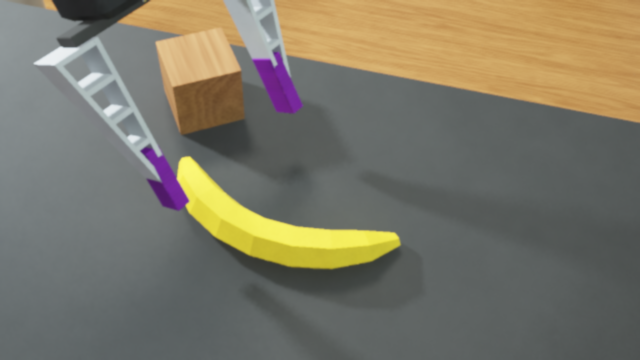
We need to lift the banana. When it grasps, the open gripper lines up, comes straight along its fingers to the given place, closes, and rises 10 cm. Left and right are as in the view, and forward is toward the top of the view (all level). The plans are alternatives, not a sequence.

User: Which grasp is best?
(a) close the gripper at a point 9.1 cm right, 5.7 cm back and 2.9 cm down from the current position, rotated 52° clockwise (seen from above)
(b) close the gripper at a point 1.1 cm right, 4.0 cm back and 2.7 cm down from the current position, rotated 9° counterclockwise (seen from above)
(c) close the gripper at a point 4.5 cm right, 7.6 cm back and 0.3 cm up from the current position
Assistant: (b)
